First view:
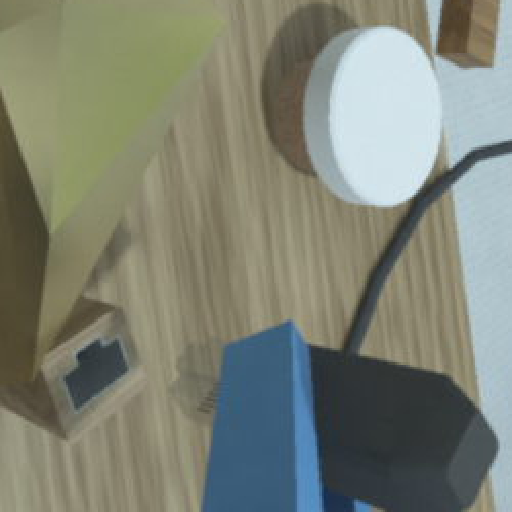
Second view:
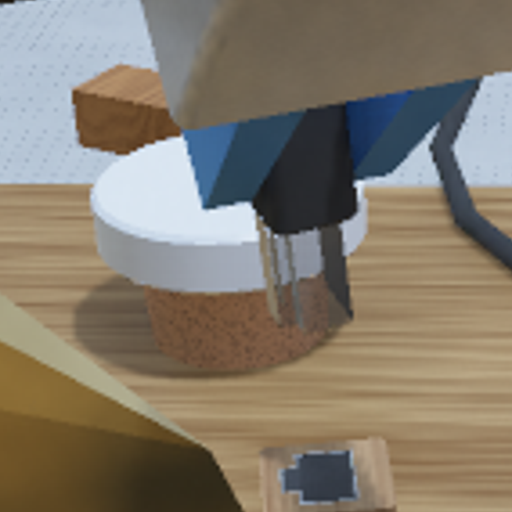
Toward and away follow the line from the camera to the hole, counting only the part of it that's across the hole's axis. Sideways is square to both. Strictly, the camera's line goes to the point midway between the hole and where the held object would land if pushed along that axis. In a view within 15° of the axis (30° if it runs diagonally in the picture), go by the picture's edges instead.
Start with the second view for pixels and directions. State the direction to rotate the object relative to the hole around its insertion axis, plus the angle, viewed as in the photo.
clockwise, 14°

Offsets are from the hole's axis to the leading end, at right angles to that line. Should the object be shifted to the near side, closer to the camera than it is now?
Yes

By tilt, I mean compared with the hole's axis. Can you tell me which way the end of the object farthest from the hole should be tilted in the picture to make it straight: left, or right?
Right

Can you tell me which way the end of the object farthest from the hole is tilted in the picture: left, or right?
Left

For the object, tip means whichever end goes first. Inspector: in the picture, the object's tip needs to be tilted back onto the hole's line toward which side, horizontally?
Left
